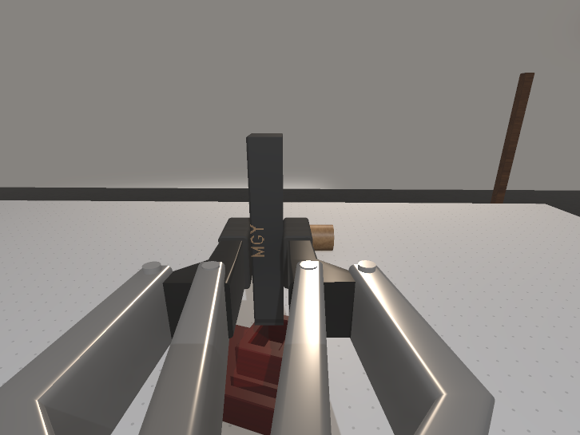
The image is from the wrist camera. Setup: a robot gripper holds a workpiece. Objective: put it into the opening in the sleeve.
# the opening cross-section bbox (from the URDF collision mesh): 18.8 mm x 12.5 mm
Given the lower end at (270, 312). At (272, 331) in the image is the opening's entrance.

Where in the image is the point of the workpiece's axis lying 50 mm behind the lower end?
(267, 197)
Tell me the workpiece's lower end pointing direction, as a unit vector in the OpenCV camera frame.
[0.00, 0.93, 0.37]
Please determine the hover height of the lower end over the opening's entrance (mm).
9 mm
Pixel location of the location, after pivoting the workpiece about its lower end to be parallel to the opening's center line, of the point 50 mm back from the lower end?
(267, 197)
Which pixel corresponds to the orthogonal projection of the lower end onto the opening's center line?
(272, 313)
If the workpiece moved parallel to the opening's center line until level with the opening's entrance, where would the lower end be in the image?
(270, 331)
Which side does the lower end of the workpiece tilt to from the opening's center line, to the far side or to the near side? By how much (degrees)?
0 degrees
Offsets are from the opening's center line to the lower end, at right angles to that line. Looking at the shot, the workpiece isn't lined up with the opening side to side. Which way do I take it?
Right
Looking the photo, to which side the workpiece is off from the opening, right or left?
Left
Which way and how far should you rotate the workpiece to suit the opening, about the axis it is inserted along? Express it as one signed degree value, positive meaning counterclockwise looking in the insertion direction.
-20°
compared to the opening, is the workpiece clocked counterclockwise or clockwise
counterclockwise
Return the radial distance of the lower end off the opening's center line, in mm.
1 mm
